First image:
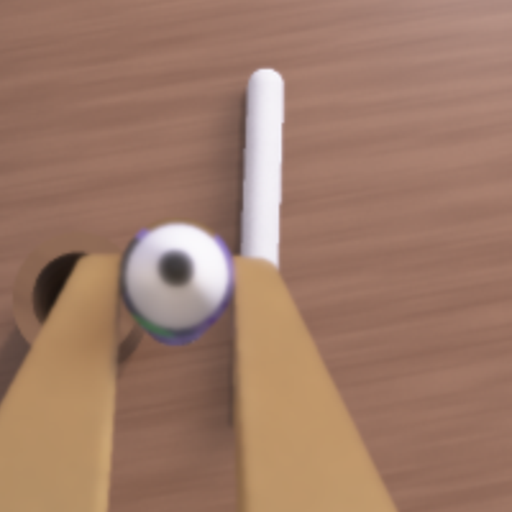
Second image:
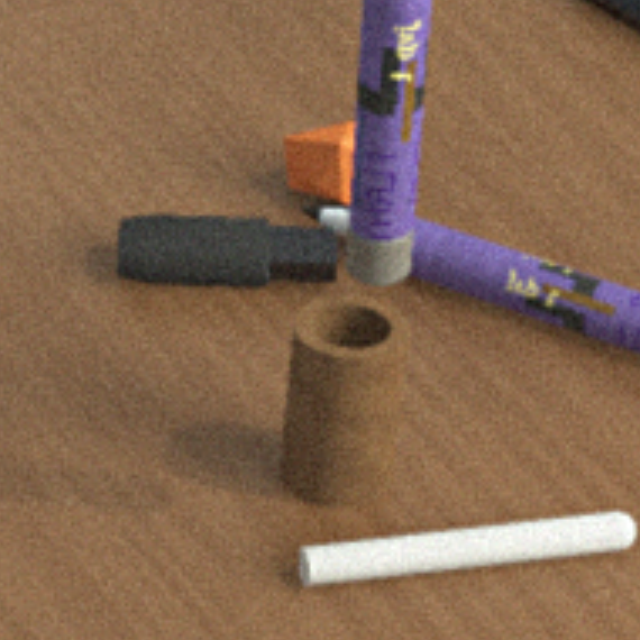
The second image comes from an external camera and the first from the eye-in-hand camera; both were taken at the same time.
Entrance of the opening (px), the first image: (76, 296)
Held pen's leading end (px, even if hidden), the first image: (176, 307)
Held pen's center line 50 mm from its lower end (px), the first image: (176, 289)
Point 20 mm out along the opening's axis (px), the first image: (63, 283)
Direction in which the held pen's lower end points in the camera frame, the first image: [-0.02, 0.28, 0.96]
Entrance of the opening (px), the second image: (352, 326)
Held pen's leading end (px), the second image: (377, 271)
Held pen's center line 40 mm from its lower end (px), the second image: (393, 45)
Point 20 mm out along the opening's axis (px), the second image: (363, 219)
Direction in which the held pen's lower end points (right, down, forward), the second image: [0.02, 0.73, 0.68]
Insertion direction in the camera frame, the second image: [-0.02, 0.76, 0.65]
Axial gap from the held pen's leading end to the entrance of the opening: 20 mm
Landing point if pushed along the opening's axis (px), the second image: (365, 379)
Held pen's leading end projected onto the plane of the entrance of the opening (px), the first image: (179, 319)

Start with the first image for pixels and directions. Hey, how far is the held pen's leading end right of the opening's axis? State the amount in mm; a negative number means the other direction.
15

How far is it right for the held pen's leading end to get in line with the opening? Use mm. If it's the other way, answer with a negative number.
-15

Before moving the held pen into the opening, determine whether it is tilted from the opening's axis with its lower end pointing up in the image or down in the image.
Up

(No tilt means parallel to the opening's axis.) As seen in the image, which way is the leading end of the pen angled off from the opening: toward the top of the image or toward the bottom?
top

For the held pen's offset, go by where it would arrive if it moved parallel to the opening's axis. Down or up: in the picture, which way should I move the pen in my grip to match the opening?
up

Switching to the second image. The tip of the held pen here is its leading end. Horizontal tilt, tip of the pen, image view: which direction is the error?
Right
